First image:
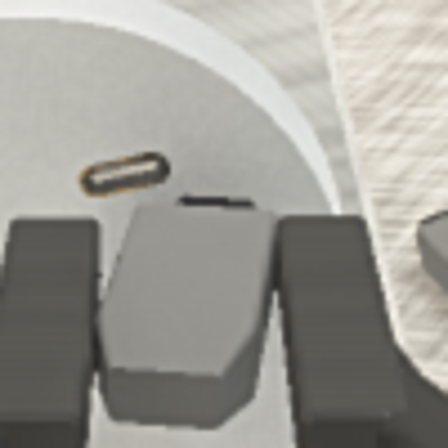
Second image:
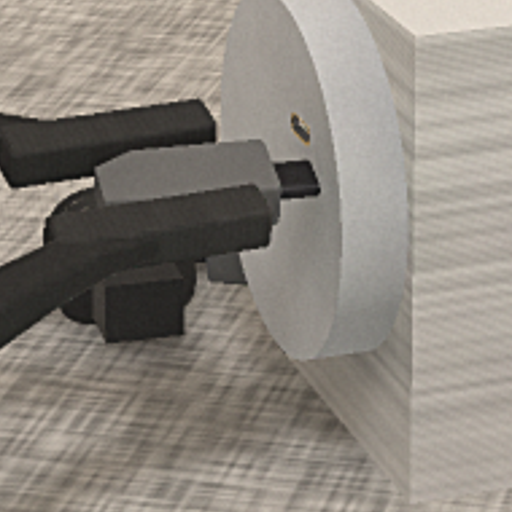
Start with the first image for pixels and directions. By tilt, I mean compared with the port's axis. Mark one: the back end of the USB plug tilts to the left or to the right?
left
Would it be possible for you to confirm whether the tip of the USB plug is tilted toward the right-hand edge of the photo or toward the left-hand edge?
It is tilted toward the right-hand edge.
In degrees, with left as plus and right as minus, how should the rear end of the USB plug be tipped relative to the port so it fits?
-5°
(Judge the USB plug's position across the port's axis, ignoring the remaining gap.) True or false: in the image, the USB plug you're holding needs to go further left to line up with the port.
True
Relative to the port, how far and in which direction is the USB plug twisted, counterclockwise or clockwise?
It's twisted 15° clockwise.
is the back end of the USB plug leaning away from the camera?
yes
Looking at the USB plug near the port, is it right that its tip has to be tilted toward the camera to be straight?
No
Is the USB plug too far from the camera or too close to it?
Too far from the camera, by 2.0 mm.
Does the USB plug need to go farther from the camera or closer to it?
Closer to the camera, by 2.0 mm.
